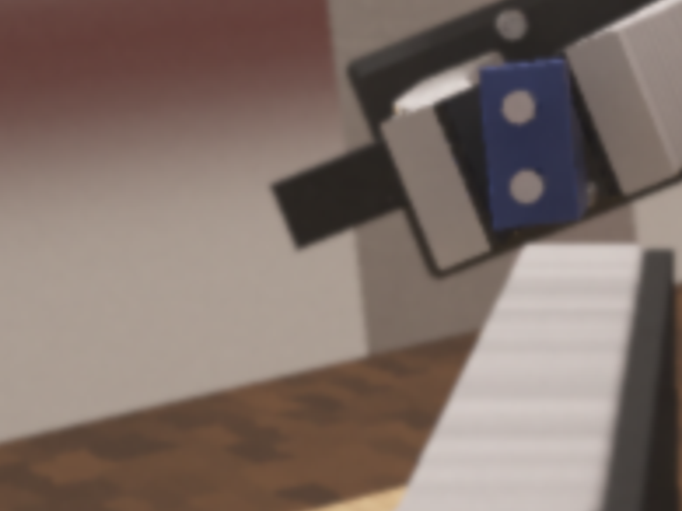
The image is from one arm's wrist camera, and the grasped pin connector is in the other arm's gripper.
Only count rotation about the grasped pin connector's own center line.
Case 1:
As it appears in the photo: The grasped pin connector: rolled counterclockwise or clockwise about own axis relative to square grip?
Clockwise
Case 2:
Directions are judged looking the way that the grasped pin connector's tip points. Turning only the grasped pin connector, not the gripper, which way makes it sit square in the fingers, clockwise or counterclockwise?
Clockwise
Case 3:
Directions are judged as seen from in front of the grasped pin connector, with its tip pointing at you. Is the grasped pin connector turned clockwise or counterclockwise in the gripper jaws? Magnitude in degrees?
Clockwise, 16 degrees
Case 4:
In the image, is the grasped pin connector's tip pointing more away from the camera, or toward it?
Toward
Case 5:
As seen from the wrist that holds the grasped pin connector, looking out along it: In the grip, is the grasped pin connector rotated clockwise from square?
No
